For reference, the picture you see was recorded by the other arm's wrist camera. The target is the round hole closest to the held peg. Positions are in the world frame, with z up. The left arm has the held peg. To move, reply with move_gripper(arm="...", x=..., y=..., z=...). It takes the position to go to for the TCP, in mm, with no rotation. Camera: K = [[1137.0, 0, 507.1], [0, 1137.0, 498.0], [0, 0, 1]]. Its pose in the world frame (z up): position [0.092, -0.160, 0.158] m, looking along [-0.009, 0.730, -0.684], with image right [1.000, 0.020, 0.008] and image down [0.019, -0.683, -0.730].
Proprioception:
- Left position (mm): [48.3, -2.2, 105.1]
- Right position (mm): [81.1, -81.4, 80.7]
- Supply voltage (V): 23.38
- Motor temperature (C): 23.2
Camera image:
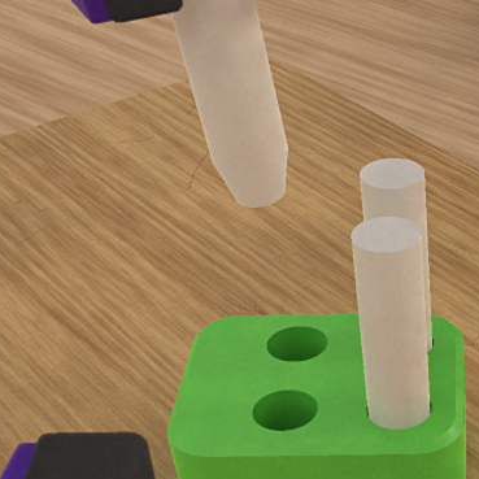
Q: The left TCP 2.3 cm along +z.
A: move_gripper(arm="left", x=48.3, y=-2.2, z=128.1)
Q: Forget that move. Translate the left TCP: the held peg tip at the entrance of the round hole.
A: move_gripper(arm="left", x=45.8, y=1.5, z=59.6)
